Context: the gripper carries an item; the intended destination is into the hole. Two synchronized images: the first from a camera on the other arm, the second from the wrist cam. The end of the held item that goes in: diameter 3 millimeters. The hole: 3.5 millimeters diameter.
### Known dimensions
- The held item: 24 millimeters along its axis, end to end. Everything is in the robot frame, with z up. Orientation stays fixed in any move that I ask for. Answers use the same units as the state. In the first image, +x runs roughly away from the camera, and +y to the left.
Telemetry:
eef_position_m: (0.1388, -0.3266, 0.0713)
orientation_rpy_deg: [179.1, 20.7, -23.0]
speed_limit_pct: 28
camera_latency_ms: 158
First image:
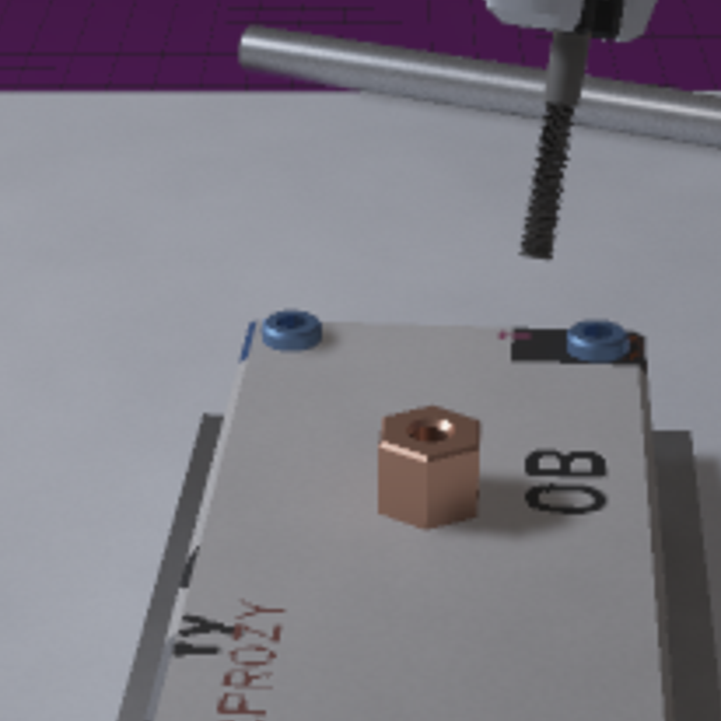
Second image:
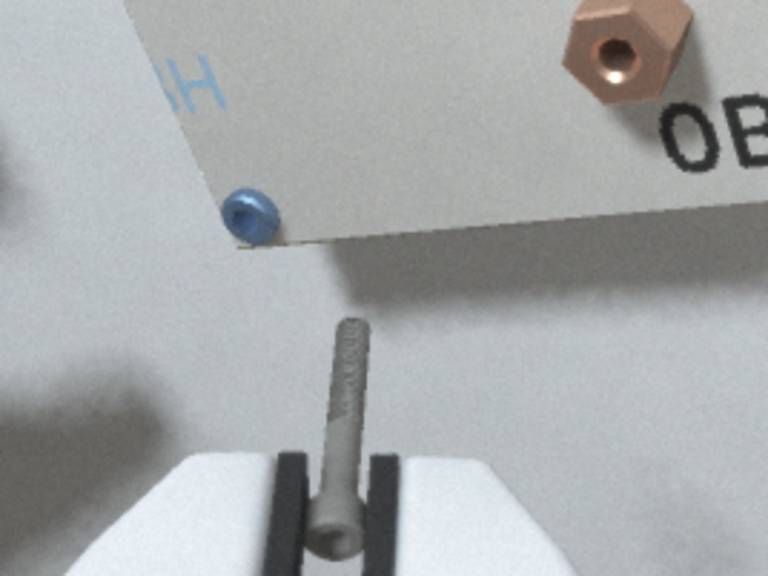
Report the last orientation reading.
[179.1, 20.7, -23.0]
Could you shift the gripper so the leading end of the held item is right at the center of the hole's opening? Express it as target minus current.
(0.0187, 0.0086, -0.0268)
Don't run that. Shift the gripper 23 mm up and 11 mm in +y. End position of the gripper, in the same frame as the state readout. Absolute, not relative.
(0.1388, -0.3156, 0.0943)
